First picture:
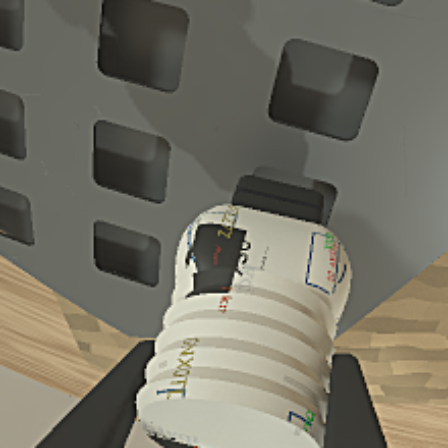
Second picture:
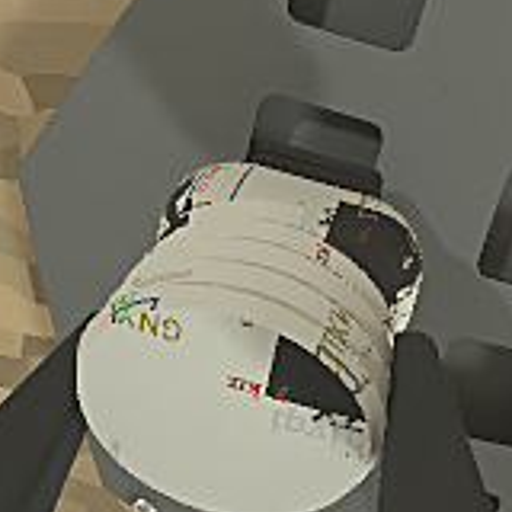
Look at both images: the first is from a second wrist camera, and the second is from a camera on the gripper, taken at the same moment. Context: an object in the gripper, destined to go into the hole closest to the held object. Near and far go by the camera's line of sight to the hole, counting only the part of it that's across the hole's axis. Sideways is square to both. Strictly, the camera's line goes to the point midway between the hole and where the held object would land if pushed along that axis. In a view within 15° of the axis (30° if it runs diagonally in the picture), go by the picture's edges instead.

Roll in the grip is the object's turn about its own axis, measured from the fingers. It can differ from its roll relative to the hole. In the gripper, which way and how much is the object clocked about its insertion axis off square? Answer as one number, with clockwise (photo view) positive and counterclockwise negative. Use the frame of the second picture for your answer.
14°
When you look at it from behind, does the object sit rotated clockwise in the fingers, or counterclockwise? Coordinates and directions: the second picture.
clockwise
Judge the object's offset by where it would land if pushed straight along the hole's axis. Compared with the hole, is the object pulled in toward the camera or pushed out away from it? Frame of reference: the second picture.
Pushed out
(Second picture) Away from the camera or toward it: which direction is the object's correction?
Toward the camera.
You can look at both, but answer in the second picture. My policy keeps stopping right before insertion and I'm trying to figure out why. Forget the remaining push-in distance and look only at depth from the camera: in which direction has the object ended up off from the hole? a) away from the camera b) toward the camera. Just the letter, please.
a
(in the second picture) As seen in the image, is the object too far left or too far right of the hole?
Too far right
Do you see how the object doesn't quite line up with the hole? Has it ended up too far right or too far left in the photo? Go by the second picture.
It's ended up too far right.
